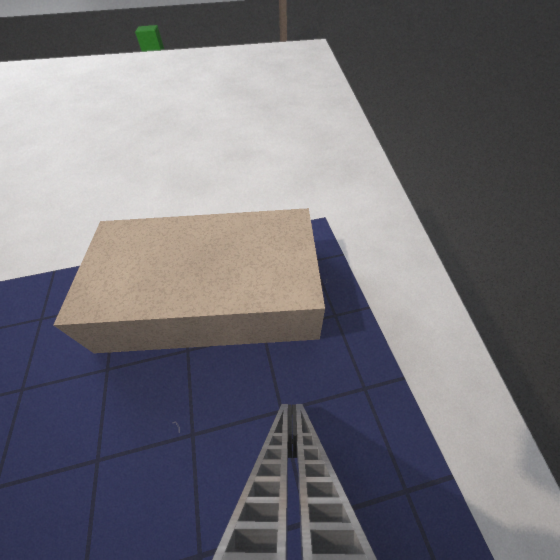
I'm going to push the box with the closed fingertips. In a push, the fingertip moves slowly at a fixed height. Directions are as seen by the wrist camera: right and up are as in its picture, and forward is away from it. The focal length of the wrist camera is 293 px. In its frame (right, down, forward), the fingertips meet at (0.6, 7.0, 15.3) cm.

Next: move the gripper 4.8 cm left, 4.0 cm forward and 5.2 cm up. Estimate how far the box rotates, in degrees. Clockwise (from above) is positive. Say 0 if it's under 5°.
0
